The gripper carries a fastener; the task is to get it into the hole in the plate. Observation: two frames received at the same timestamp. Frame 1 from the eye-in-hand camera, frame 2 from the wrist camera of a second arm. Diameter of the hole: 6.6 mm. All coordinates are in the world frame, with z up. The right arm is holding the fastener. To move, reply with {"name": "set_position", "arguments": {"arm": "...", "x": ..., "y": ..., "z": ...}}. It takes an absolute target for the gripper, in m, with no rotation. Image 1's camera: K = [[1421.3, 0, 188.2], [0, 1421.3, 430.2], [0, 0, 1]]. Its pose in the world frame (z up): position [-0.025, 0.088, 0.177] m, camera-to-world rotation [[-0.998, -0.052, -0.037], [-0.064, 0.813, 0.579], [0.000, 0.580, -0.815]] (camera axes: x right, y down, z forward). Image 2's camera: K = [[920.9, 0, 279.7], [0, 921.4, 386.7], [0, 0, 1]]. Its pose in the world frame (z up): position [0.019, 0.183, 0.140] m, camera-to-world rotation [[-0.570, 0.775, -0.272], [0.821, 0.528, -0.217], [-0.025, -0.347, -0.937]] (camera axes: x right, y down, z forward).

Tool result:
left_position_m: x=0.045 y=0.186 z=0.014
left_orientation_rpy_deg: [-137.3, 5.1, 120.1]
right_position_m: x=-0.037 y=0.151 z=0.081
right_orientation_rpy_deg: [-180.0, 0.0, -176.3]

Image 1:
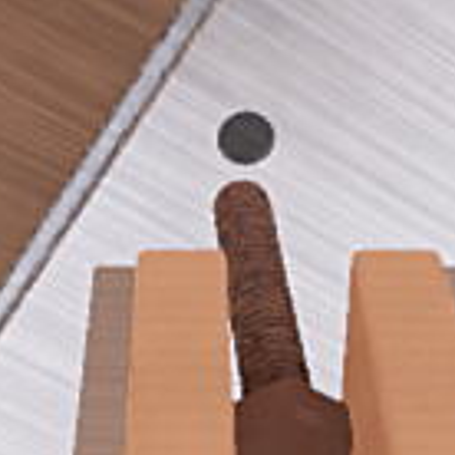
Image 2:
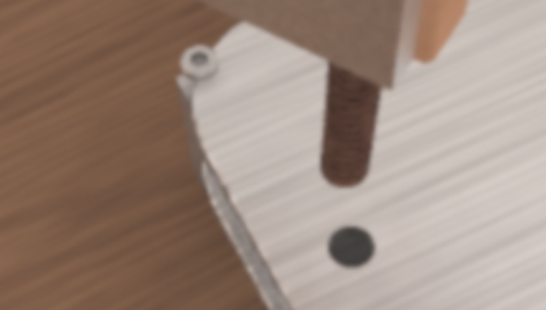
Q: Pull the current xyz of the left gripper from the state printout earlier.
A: x=0.045 y=0.186 z=0.014
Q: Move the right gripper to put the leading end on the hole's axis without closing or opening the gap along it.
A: {"name": "set_position", "arguments": {"arm": "right", "x": -0.038, "y": 0.152, "z": 0.081}}
